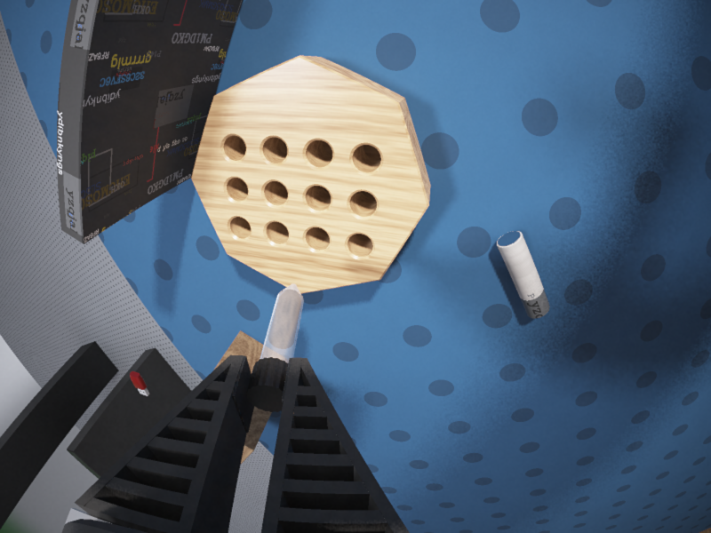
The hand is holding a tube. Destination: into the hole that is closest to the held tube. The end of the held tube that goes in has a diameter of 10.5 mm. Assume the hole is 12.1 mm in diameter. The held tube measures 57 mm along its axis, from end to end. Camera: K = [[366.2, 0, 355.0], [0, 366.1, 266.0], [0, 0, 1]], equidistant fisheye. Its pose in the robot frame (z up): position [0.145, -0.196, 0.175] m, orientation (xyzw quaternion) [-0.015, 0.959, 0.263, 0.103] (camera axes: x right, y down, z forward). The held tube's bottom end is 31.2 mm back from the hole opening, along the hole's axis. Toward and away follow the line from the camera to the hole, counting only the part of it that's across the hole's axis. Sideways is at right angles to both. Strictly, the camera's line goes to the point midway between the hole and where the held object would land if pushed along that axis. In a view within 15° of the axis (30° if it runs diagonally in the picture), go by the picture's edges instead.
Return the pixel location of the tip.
(293, 286)
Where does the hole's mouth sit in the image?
(316, 239)
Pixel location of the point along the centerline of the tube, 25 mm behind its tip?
(284, 326)
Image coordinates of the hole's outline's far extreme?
(311, 248)
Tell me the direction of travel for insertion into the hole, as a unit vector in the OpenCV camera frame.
[0.21, -0.50, 0.84]
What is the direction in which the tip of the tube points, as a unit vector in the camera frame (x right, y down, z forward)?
[0.00, -0.53, 0.85]
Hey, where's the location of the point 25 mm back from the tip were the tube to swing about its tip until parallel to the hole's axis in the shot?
(269, 324)
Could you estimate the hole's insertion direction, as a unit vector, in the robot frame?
[0.00, 0.00, -1.00]
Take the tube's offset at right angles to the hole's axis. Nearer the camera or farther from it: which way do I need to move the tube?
Nearer the camera.
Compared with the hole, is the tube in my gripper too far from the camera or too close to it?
It's too far from the camera.
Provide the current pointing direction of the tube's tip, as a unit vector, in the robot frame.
[0.21, -0.02, -0.98]
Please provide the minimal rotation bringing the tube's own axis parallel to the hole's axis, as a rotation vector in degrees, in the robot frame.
[1, 12, 0]
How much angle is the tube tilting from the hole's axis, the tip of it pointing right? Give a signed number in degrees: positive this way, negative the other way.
-11
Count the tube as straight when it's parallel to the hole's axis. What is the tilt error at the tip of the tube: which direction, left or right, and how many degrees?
Left, 11°
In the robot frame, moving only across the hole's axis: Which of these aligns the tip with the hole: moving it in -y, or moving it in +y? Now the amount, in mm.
6 mm -y
